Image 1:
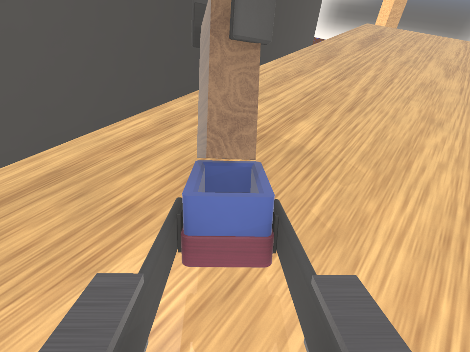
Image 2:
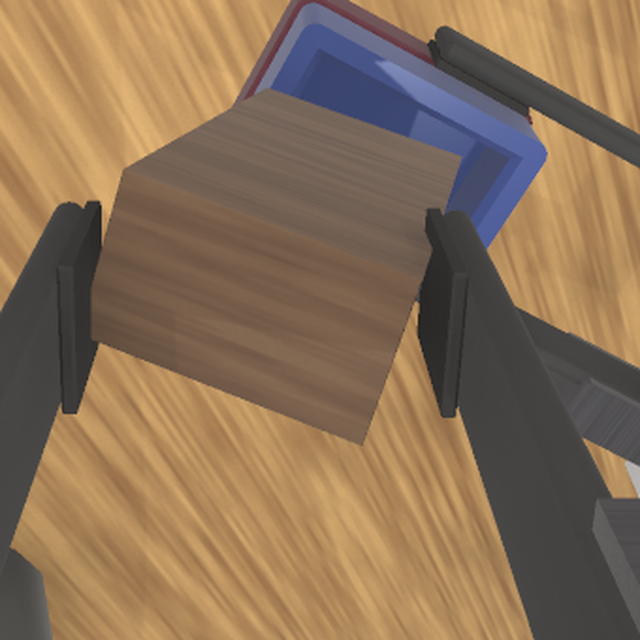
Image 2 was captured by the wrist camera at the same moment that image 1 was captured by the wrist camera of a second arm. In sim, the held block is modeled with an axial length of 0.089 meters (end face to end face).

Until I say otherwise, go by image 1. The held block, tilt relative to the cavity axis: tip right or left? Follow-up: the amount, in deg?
1 deg left
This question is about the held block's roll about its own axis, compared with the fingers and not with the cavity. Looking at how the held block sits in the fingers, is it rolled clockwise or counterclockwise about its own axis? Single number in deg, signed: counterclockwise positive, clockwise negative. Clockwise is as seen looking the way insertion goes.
-16
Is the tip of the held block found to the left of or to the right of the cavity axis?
Left
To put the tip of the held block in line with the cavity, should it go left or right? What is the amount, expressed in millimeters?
3.7 mm right
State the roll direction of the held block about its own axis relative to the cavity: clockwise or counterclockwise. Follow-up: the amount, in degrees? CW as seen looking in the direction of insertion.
12 deg counterclockwise
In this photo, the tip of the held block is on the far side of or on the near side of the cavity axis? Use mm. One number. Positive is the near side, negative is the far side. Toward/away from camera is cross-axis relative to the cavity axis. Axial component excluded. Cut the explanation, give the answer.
-8.9
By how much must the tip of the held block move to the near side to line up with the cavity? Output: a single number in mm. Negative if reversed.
8.9
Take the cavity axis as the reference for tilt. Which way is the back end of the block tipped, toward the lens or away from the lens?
Away from the lens
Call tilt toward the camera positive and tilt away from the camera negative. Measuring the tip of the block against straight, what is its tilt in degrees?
+15°
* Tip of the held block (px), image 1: x=222, y=158
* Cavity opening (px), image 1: x=228, y=175
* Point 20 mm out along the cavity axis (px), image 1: x=229, y=143
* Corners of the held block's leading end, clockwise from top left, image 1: x=196, y=157, x=206, y=158, x=255, y=159, x=235, y=159
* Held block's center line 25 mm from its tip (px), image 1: x=224, y=119
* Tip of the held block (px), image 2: x=344, y=177
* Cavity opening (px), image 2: x=383, y=169
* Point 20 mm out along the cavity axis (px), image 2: x=390, y=201
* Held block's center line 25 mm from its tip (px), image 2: x=324, y=204
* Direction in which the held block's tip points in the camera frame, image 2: [0.19, -0.20, 0.96]
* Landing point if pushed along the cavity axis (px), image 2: x=343, y=165
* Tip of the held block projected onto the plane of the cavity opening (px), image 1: x=222, y=170
